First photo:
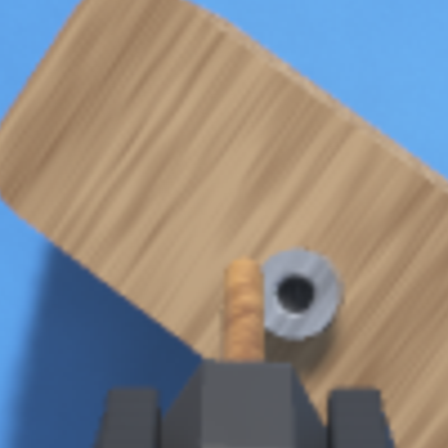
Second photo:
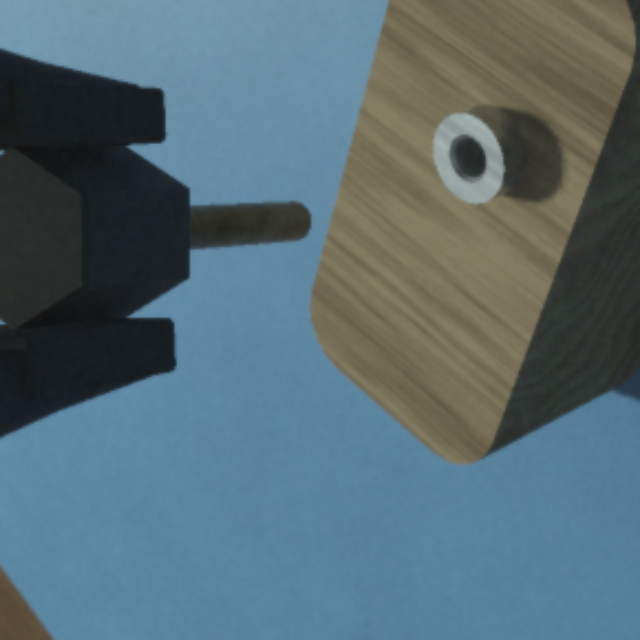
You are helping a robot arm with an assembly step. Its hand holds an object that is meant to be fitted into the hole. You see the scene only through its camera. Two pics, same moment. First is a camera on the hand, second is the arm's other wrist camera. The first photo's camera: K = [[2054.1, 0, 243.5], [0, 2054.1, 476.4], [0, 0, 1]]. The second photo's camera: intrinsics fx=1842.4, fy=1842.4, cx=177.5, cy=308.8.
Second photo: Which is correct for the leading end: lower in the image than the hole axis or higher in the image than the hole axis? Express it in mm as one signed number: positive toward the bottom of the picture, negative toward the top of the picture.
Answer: -0.6
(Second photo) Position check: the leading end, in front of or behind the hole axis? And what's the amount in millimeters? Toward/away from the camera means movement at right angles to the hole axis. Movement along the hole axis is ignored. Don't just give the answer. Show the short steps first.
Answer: The second photo: leading end at (293, 221), hole at (467, 158)
The first photo: leading end at (243, 276), hole at (294, 293)
Let g be the gap along the axis, d the offset away from the second photo's camera, and s the offset downward in the second photo
s ≈ -0.6 mm
In the second photo it looks 21.6 mm out along the axis: 0.71 g + 0.7 d = 21.6
In the first photo it looks -2.2 mm across the axis (down is positive): -0.98 d + 0.2 s = -2.2
Solving: g = 28.3 mm, d = 2.1 mm
Answer: 2.1 mm behind
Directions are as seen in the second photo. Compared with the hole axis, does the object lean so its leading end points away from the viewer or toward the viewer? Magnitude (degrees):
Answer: 26° away
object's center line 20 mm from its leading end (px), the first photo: (243, 348)
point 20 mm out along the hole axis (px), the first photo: (258, 294)
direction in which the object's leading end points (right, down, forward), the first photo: [0.00, -0.48, 0.88]
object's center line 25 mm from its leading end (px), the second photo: (191, 227)
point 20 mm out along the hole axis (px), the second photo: (355, 202)
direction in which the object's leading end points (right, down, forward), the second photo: [0.49, -0.07, 0.87]
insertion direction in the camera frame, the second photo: [0.76, -0.31, 0.57]
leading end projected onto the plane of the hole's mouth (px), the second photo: (455, 158)
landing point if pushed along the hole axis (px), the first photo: (295, 277)
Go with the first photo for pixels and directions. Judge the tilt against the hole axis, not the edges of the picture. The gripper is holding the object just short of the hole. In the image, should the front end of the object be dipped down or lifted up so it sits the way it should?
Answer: down
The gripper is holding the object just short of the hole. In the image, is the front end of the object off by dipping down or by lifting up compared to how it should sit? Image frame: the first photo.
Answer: up
